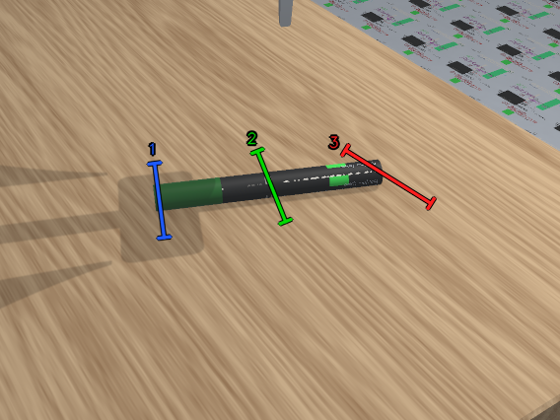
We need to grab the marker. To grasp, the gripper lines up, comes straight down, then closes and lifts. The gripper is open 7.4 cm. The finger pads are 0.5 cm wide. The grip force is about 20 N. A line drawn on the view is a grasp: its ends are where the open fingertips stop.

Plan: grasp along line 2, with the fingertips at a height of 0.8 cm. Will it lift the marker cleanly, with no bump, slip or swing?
Yes
